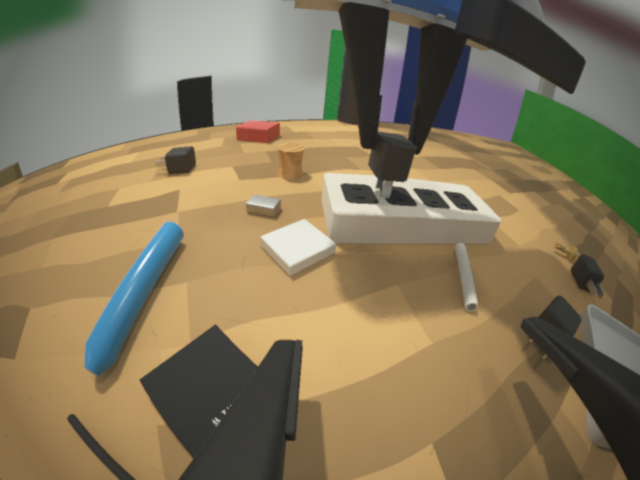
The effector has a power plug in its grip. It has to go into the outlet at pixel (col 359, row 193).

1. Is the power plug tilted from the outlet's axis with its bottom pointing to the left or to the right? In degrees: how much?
left, 1°

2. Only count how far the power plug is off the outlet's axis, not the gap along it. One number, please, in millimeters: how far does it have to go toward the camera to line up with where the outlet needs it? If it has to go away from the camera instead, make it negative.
+5.4 mm

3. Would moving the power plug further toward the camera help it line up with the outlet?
Yes
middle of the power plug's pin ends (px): [381, 193]
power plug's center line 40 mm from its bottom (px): [395, 138]
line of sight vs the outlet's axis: 63°
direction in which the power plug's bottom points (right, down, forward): [-0.10, 0.77, 0.63]
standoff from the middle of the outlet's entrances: 1.2 mm
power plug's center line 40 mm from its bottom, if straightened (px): [393, 138]
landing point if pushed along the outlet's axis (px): [381, 194]
